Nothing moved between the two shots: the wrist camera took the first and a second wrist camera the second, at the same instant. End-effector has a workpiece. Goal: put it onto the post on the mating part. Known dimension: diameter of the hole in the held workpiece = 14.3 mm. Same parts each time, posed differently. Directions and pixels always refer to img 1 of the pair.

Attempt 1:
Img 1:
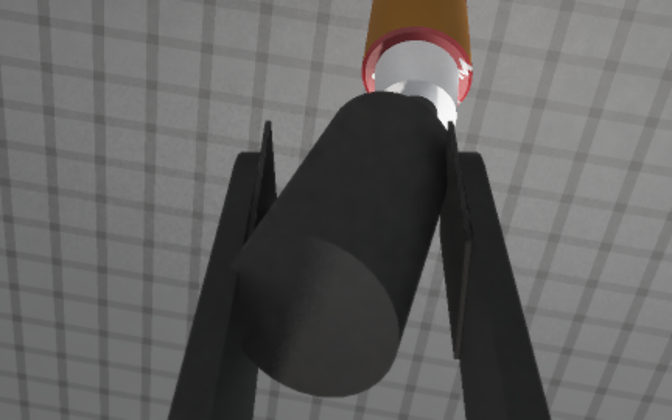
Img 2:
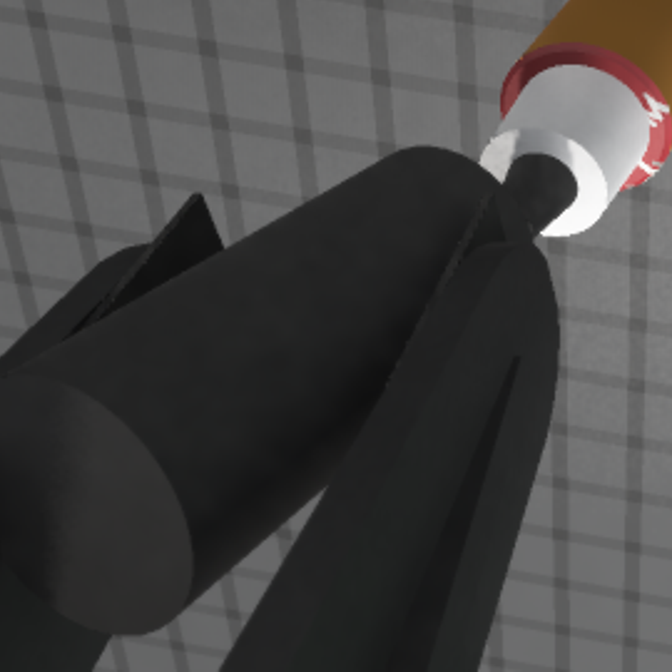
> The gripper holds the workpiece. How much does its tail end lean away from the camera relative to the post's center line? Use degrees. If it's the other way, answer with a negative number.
-10

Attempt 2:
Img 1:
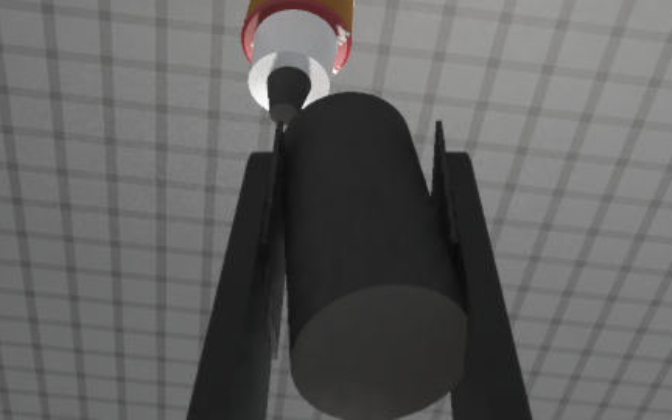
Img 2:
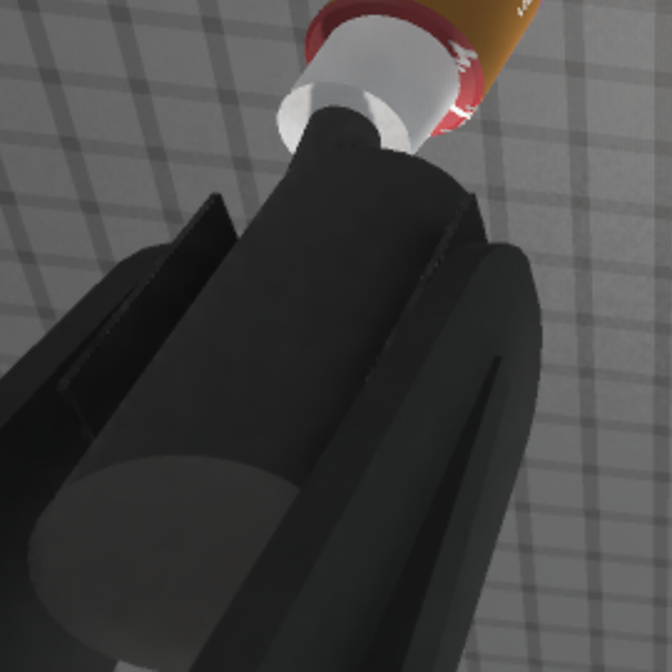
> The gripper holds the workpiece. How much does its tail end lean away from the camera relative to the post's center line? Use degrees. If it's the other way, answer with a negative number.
-8

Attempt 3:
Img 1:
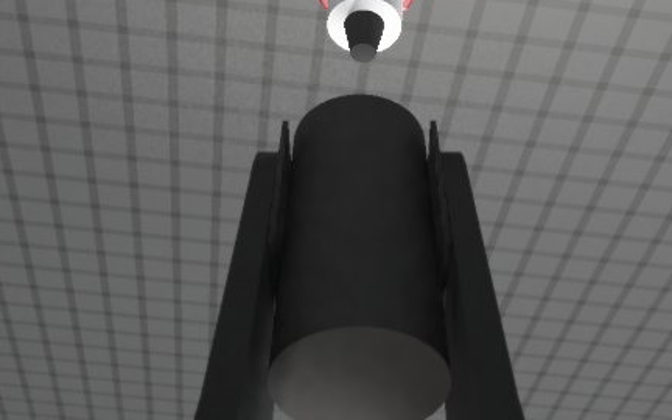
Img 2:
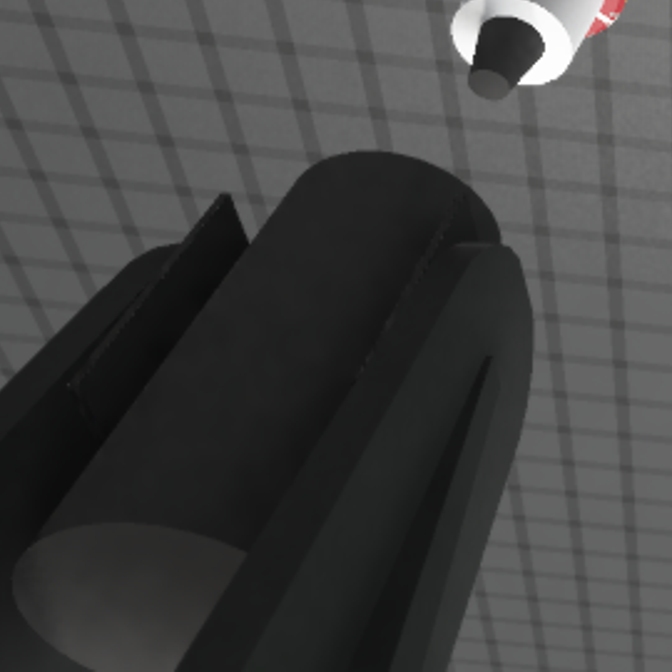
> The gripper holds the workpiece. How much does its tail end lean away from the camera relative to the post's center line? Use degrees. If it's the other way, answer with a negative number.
-6

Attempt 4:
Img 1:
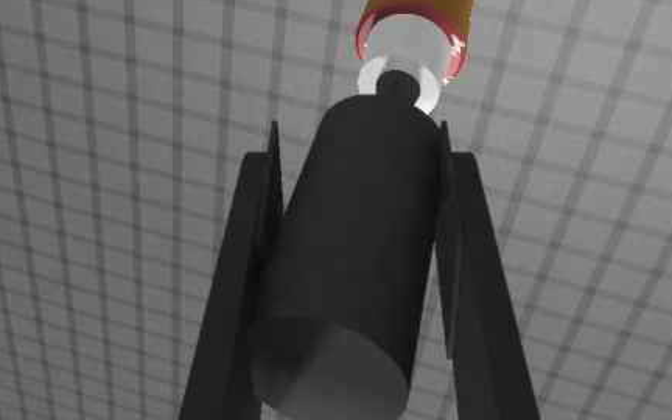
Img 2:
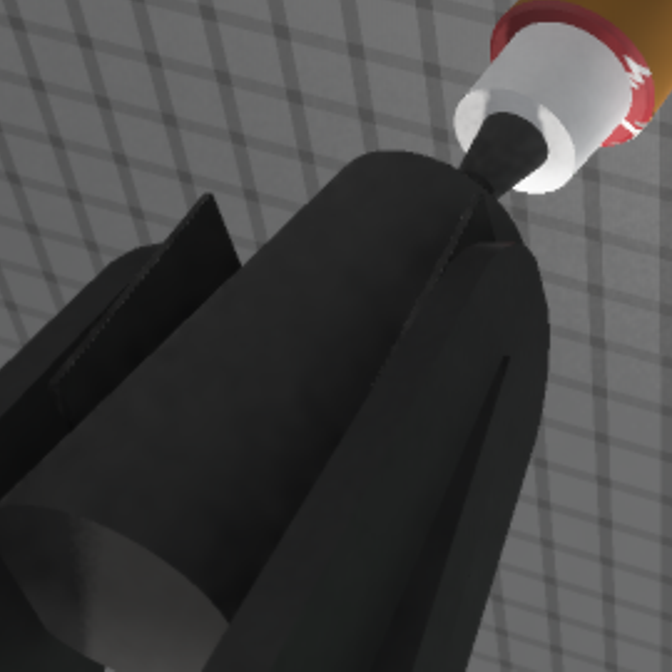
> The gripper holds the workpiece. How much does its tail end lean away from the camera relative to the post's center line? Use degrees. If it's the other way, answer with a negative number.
0
